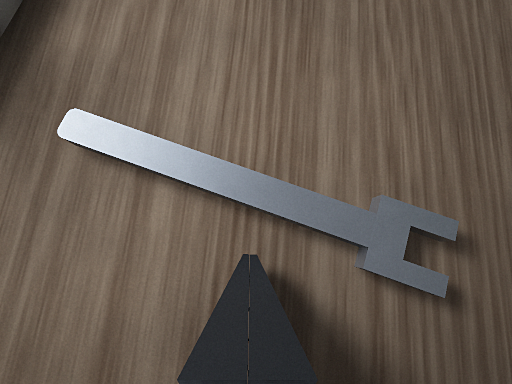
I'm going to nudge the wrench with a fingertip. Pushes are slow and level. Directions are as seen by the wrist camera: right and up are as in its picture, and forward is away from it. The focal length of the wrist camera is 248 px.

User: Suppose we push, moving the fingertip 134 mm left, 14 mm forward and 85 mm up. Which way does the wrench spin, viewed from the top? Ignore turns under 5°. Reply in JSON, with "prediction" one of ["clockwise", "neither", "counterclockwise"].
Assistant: {"prediction": "neither"}
